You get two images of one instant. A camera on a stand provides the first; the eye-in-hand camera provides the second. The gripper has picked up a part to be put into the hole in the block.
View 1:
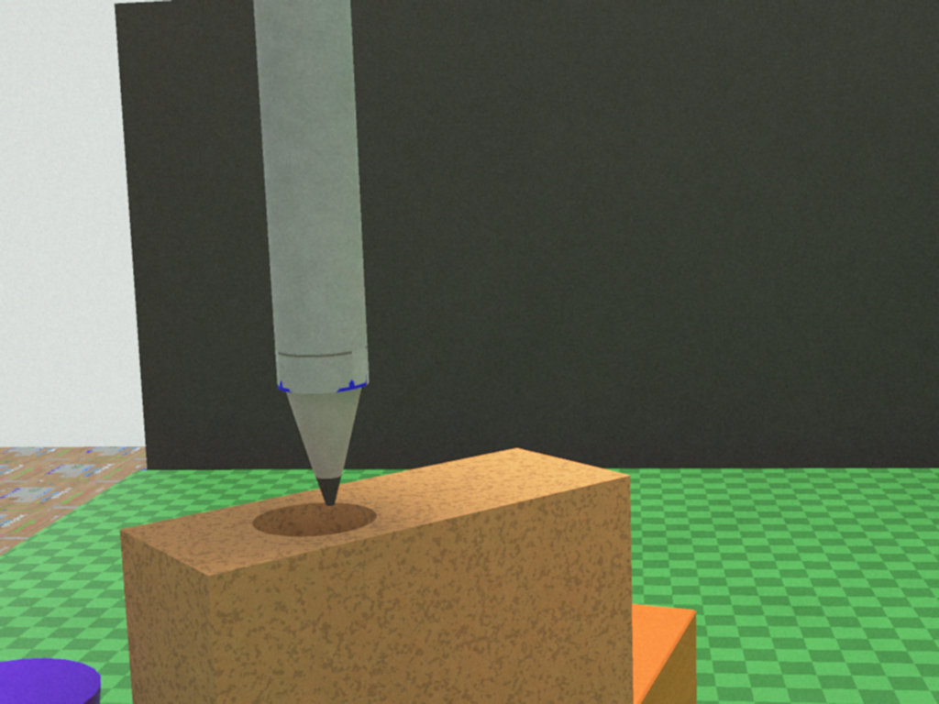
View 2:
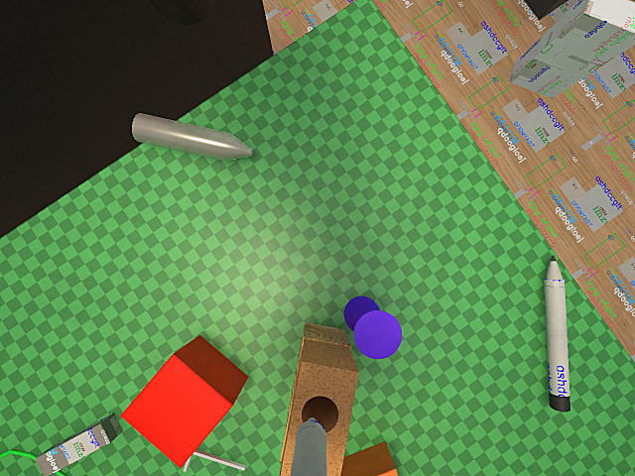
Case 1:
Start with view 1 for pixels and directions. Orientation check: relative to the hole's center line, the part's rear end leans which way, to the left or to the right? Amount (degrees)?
Left, 0.4 deg
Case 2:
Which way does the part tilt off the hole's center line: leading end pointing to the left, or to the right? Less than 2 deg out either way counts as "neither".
neither
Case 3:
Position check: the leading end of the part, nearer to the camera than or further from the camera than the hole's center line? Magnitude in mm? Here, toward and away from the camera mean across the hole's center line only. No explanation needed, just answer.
Nearer, 3.4 mm
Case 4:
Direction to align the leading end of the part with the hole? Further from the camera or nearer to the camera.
Further
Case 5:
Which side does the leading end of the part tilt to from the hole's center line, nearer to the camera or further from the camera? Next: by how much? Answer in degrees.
Further, 2.0 deg
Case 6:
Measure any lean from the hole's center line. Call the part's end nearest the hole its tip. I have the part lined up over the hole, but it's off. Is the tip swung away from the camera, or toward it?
Away from the camera.
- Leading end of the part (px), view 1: (330, 504)
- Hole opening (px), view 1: (314, 518)
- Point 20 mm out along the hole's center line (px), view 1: (308, 401)
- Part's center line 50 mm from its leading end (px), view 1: (313, 201)
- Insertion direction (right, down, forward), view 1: [0.03, 0.99, 0.14]
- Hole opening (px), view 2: (320, 414)
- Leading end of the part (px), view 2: (312, 417)
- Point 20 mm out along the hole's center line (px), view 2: (320, 433)
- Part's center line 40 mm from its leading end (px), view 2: (309, 458)
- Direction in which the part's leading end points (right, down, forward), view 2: [0.01, 0.07, 1.00]
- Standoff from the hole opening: 3.1 mm
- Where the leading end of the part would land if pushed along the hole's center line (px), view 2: (312, 414)
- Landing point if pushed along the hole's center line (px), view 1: (331, 523)
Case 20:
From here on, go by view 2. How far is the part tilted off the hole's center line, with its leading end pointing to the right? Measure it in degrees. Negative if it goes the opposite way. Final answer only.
1.3
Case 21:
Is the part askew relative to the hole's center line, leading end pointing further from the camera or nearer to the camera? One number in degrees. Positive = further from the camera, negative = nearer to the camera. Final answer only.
1.6
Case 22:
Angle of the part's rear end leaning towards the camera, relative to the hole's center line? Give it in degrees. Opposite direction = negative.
1.6
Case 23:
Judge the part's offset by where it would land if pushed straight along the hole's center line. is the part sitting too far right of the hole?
no
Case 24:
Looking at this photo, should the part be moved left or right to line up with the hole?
It should be moved right.
